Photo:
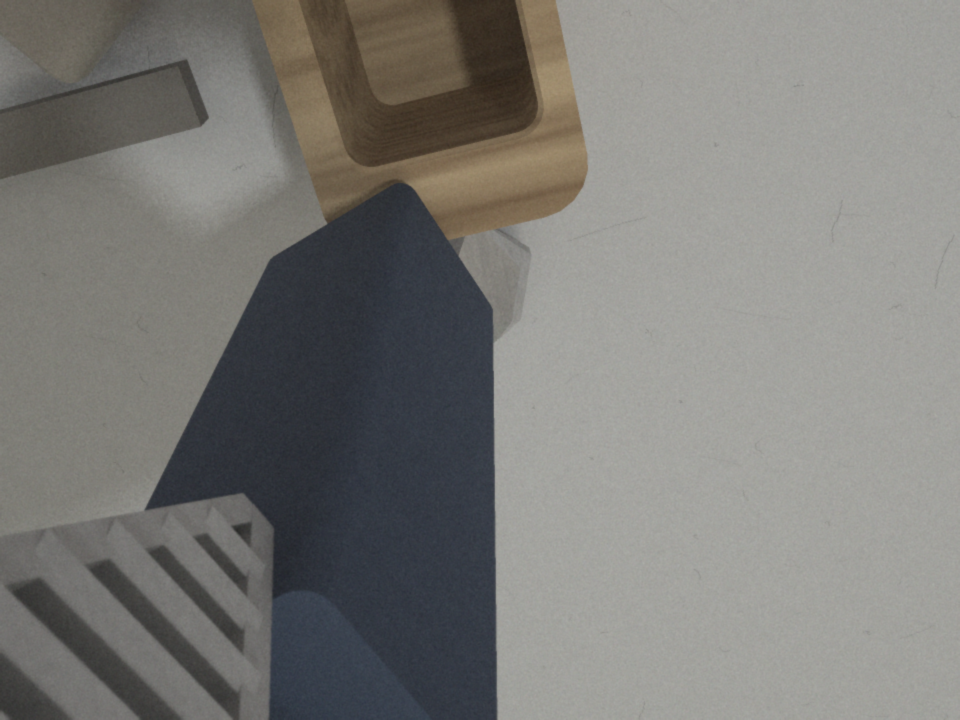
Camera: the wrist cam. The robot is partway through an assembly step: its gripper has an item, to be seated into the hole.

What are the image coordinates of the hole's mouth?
(420, 52)
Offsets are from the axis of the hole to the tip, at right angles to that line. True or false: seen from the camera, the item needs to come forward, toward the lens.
True
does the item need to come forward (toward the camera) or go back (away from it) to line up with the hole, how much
forward, 45.6 mm
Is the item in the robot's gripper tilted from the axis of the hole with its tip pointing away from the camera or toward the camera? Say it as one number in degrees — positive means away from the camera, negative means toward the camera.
0
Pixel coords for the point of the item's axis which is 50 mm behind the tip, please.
(351, 419)
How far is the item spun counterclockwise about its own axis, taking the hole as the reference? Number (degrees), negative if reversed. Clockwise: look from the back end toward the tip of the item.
+17
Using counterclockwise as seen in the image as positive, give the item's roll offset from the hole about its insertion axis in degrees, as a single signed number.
17
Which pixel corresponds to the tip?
(381, 291)
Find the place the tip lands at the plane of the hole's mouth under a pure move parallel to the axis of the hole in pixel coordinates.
(383, 281)
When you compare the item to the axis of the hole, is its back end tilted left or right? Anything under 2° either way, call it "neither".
neither
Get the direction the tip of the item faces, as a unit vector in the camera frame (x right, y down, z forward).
[0.01, -0.45, 0.89]
